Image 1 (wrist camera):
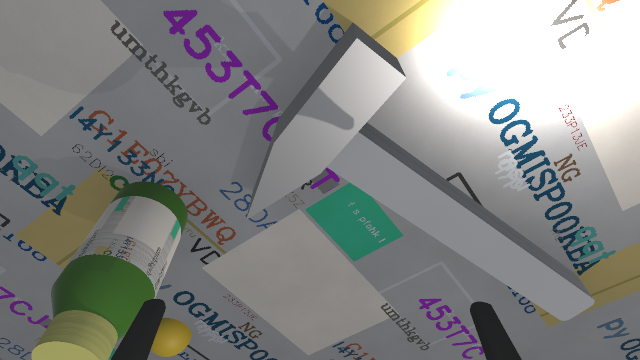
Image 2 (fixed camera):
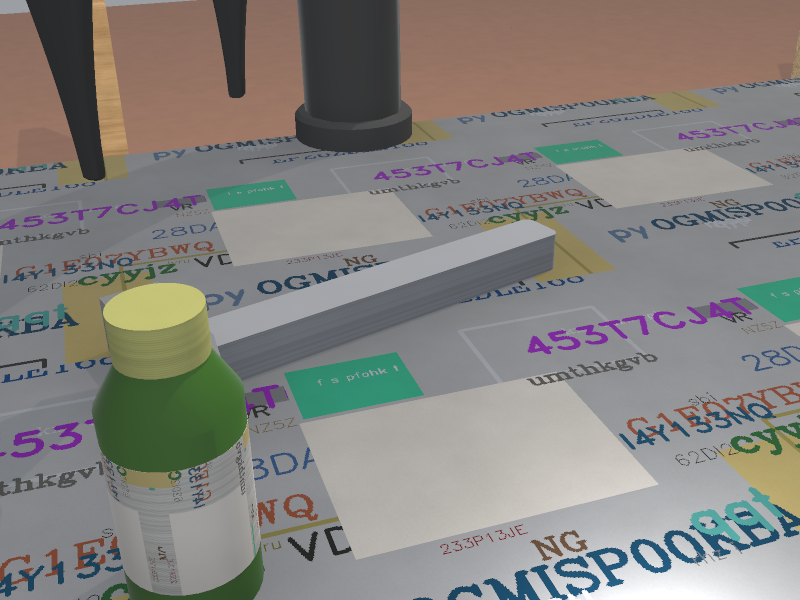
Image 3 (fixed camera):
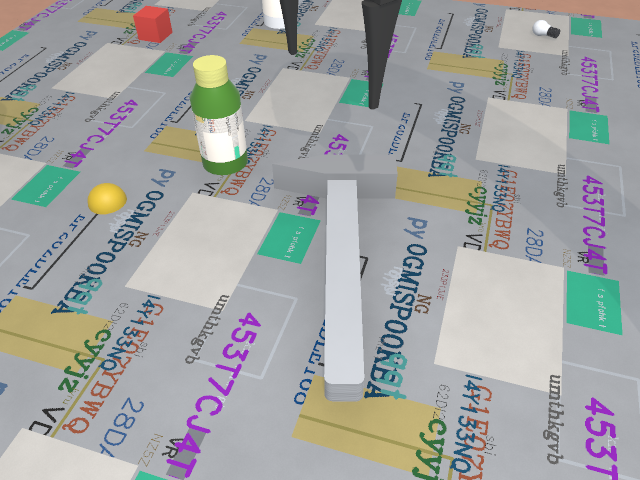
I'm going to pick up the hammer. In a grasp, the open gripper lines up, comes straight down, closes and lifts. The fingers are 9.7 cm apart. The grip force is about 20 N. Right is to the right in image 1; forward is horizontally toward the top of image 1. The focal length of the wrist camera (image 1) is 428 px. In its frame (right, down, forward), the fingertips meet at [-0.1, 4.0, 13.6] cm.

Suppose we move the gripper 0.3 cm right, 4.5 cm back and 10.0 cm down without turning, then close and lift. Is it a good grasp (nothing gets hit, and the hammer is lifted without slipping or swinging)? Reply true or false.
false

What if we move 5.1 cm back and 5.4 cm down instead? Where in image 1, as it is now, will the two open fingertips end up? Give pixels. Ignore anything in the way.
[219, 288] and [418, 290]

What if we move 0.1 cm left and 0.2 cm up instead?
[158, 309] and [467, 311]
